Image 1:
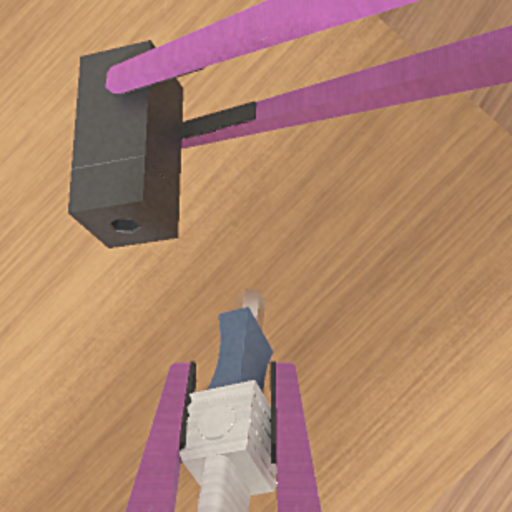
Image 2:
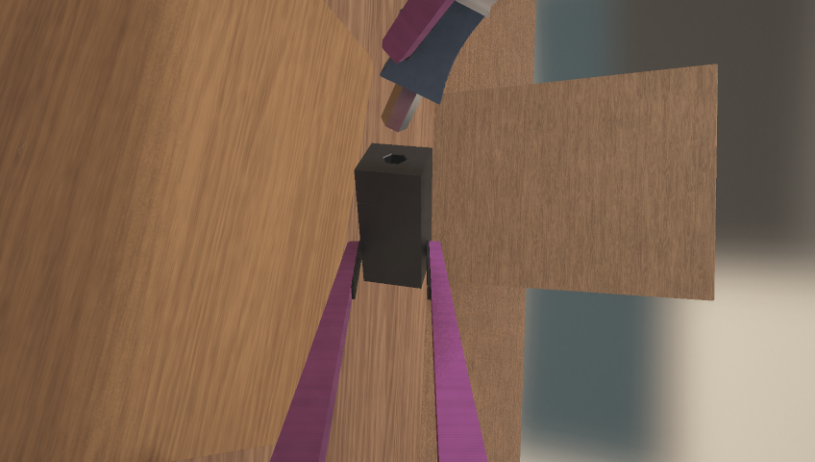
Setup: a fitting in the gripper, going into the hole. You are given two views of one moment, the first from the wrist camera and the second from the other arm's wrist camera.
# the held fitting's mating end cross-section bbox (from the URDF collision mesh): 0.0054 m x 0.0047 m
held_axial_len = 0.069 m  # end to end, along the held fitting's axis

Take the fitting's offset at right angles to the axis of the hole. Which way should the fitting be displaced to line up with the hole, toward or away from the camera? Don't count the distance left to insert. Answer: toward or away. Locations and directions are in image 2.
away

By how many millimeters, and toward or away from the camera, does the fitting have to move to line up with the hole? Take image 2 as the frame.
32 mm away from the camera.

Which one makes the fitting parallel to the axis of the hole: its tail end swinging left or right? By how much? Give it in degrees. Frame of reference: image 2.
left, 23.8°

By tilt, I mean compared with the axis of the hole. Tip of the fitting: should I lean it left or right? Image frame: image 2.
Right.

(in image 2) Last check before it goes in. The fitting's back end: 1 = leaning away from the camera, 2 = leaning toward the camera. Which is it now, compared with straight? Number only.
2
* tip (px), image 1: (251, 298)
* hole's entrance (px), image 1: (124, 226)
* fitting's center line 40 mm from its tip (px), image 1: (227, 480)
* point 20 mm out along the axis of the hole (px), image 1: (119, 315)
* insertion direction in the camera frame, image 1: [0.01, -0.95, 0.31]
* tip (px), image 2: (393, 123)
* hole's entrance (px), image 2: (394, 158)
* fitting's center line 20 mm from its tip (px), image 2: (438, 27)
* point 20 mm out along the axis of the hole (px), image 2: (392, 85)
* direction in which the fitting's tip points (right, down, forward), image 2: [-0.39, 0.66, 0.64]
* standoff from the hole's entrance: 23 mm
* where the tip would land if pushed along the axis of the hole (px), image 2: (397, 223)
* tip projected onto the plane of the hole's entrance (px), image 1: (251, 185)

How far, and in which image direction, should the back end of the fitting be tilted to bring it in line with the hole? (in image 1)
6.9° to the right

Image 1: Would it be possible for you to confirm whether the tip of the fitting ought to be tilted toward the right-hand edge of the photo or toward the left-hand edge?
It ought to be tilted toward the left-hand edge.

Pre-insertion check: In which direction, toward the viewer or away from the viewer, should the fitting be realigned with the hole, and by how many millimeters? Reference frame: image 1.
Away from the viewer, 20 mm
